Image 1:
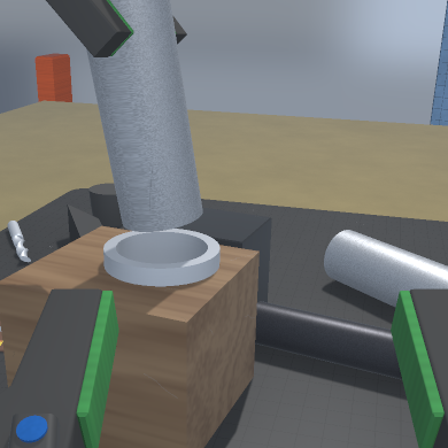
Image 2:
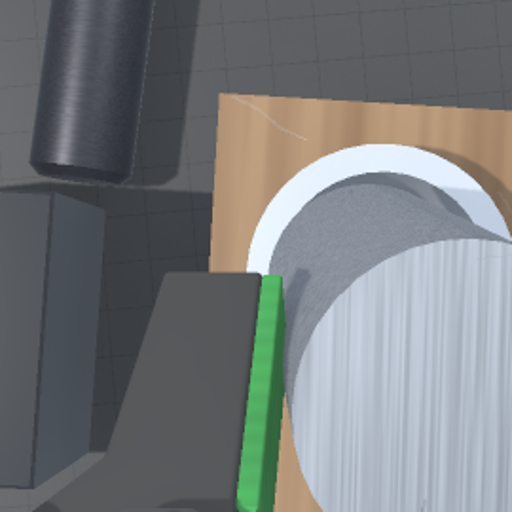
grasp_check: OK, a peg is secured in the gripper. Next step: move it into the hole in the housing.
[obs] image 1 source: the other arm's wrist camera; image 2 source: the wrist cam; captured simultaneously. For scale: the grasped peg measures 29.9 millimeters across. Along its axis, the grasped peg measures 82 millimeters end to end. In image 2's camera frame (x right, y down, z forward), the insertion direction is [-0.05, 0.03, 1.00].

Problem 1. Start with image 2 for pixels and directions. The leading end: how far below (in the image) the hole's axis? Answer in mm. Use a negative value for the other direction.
0.8

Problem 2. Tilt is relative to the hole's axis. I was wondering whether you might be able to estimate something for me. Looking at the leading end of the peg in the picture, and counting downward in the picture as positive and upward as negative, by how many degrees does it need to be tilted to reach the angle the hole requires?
+8.0°

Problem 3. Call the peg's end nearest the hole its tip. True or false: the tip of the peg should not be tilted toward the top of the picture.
True

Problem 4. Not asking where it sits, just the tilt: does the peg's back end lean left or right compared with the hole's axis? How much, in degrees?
4.3 degrees right

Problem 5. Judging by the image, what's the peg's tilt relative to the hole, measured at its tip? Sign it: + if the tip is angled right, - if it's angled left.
-4.3°
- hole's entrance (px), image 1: (162, 246)
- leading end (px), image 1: (162, 217)
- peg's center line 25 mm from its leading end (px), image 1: (150, 150)
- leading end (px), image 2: (367, 283)
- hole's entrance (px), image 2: (382, 279)
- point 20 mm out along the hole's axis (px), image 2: (388, 277)
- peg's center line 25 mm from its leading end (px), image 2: (387, 309)
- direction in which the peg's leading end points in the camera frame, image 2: [-0.13, -0.11, 0.99]
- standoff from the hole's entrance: 10.7 mm
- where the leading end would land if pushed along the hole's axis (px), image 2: (365, 284)
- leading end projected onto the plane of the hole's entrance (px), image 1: (163, 244)
